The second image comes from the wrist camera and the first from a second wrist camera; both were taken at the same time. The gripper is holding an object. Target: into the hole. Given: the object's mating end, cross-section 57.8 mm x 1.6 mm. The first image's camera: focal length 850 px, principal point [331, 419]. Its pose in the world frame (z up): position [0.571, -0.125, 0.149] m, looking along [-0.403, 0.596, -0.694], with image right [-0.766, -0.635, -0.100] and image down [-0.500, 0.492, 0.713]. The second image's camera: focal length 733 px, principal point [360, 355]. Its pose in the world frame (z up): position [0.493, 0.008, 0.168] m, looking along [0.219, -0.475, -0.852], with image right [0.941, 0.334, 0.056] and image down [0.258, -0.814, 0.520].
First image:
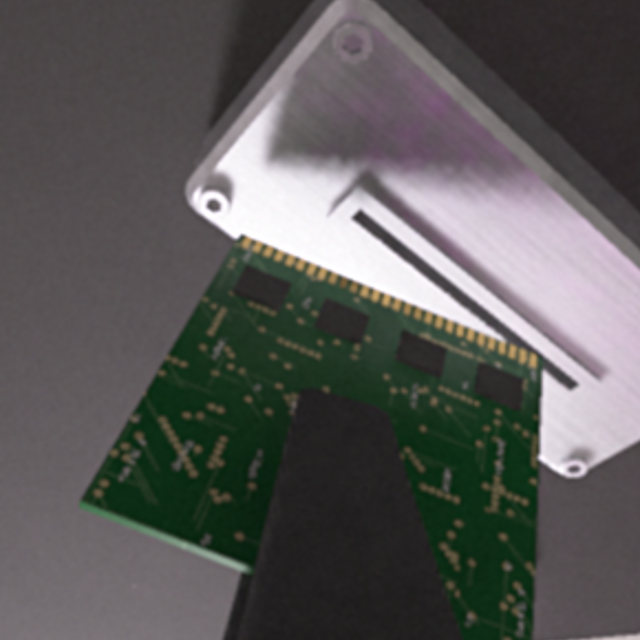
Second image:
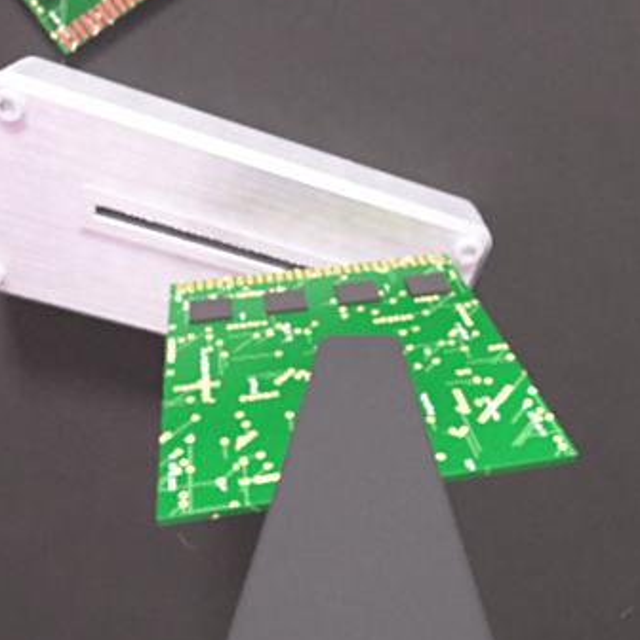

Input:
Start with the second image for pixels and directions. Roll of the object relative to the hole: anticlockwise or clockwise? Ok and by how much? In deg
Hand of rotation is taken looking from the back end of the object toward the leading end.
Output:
21° anticlockwise
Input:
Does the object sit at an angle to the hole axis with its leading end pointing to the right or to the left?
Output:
left
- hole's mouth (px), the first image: [473, 307]
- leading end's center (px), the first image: [392, 298]
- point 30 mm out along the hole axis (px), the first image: [476, 421]
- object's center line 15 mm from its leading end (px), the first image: [378, 347]
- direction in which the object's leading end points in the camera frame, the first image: [0.21, -0.64, 0.74]
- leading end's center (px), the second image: [311, 271]
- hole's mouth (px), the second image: [233, 251]
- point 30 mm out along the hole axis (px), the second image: [218, 316]
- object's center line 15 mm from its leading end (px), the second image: [322, 306]
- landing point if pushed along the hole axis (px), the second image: [311, 255]
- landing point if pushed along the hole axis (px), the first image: [394, 271]
